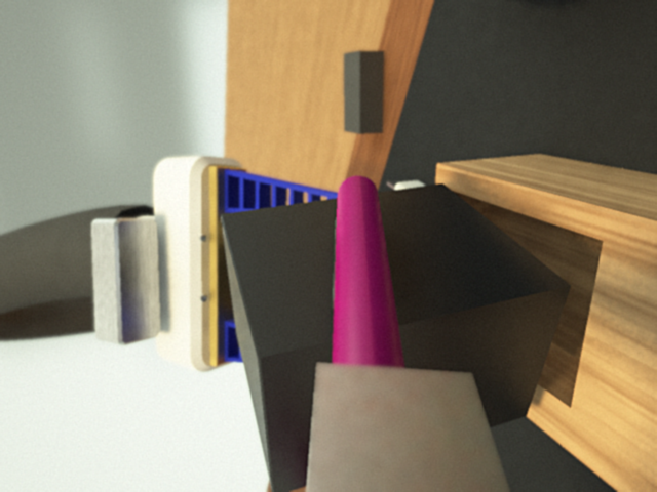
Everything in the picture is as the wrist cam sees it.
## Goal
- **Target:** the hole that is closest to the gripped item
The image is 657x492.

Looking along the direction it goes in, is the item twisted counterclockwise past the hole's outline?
No.
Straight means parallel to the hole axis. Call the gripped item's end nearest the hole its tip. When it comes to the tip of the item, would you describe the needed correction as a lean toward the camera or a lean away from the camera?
Away
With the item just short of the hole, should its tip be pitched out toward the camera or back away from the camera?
Back away from the camera
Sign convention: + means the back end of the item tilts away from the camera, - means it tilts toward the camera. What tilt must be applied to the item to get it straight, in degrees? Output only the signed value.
-7
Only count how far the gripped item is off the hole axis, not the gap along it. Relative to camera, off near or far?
Far
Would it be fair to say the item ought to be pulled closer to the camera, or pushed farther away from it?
pulled
